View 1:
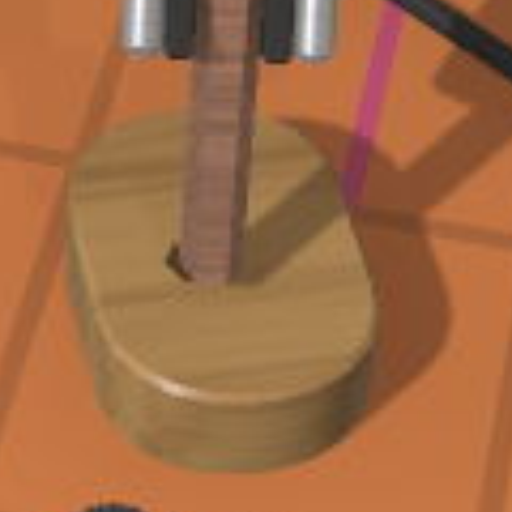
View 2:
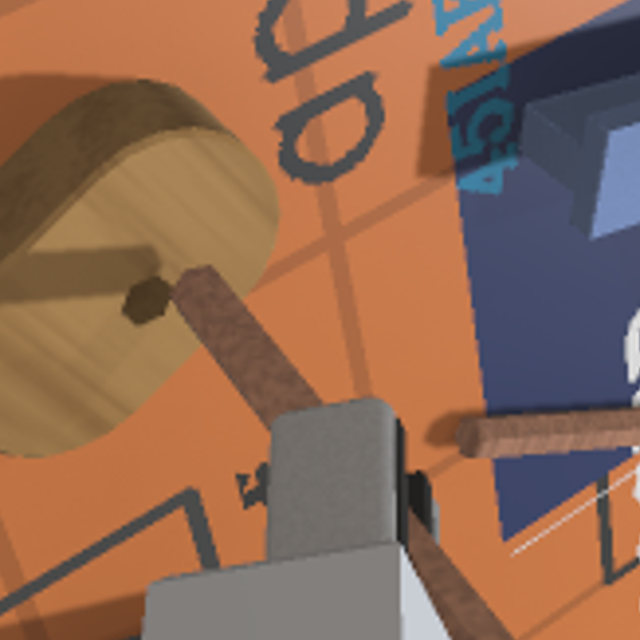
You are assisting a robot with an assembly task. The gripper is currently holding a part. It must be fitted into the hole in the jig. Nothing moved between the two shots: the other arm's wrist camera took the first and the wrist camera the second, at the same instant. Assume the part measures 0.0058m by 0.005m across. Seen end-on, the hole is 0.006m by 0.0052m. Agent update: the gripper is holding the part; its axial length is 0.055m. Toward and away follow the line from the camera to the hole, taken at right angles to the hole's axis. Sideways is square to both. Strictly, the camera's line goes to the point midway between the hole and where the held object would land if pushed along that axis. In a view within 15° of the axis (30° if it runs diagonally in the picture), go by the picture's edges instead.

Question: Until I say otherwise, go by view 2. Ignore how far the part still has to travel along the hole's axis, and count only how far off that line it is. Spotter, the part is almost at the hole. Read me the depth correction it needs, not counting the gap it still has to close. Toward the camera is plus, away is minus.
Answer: -0.7 mm
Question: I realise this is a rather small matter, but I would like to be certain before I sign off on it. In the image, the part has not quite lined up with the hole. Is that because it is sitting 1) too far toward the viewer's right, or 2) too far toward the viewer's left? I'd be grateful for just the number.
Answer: 1
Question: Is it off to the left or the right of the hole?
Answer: right
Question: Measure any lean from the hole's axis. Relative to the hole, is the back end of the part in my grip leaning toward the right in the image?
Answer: No
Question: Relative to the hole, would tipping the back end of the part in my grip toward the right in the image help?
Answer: Yes
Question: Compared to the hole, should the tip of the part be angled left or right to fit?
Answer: Left.
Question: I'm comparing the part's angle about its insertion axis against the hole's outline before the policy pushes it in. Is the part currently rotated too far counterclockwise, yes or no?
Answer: No.
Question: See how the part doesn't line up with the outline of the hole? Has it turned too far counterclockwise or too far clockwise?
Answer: clockwise
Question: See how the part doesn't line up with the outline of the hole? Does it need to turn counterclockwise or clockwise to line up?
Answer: counterclockwise
